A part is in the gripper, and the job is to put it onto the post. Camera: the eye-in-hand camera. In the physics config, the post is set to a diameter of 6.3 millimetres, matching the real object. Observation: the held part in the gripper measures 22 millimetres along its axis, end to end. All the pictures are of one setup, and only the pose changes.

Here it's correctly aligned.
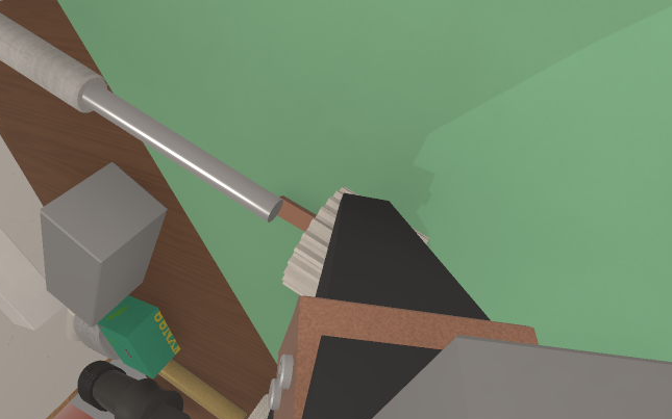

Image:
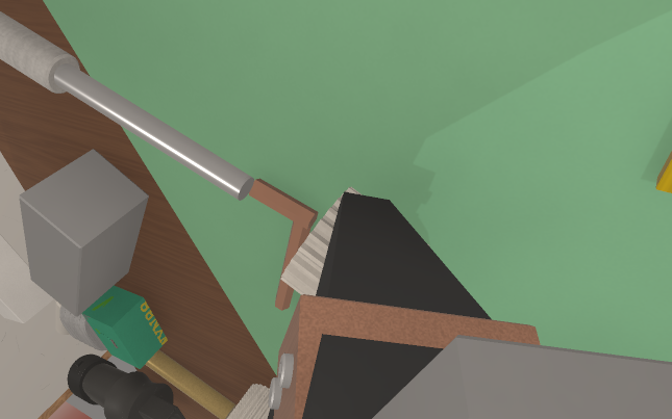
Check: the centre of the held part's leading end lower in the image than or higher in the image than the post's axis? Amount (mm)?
0 mm
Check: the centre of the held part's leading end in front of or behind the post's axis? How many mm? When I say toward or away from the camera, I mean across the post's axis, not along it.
0 mm
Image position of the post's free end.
[246, 189]
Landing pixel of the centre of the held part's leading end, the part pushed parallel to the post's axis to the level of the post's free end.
[246, 189]
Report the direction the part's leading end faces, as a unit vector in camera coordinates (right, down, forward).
[-0.80, -0.60, 0.05]

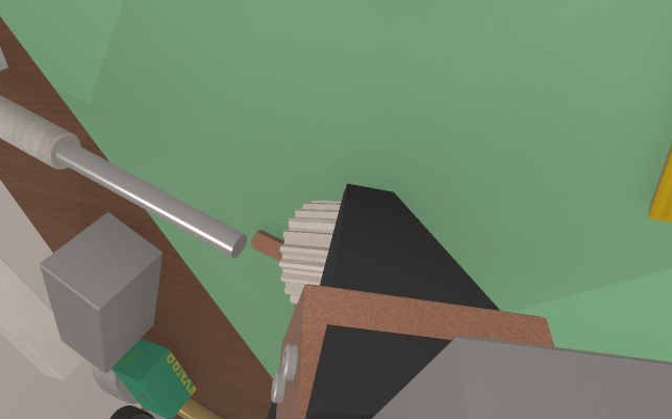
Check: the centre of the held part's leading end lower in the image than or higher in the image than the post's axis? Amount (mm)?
higher, 6 mm
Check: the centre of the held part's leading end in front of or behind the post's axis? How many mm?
behind, 5 mm
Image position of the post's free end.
[239, 246]
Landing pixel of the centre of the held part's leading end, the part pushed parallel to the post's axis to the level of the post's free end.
[258, 226]
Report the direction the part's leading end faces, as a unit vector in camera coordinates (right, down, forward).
[-0.84, -0.07, 0.53]

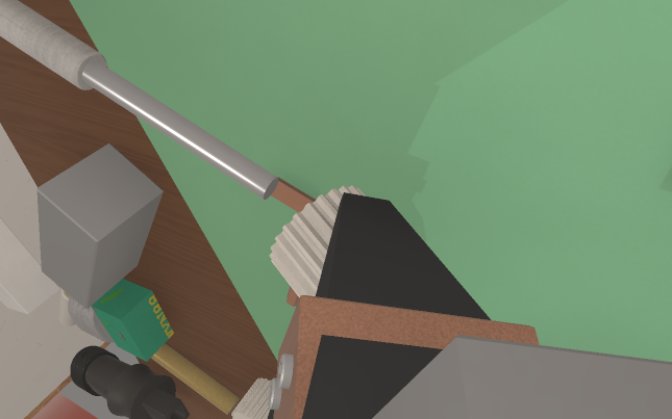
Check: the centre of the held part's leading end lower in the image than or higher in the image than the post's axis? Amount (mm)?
lower, 2 mm
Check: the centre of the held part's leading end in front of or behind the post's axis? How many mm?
in front, 1 mm
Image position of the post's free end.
[271, 188]
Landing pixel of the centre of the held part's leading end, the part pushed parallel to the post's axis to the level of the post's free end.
[266, 193]
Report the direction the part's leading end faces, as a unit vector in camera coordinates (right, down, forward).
[-0.60, -0.73, 0.34]

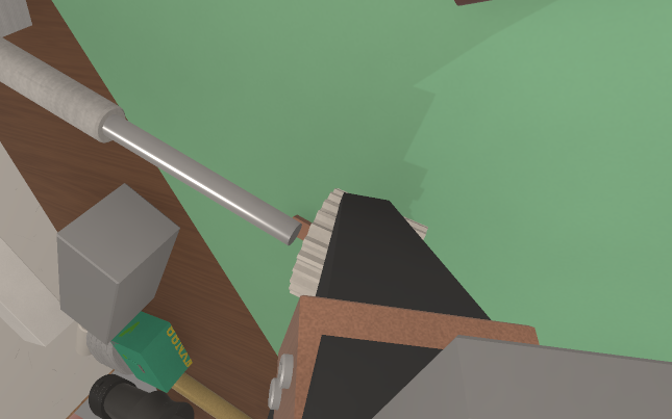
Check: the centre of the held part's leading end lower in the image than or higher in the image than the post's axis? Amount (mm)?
higher, 1 mm
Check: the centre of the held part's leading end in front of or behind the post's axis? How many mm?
in front, 4 mm
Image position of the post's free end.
[294, 234]
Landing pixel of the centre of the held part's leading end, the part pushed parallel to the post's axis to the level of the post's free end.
[294, 228]
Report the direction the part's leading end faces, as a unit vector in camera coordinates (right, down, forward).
[-0.90, -0.41, 0.14]
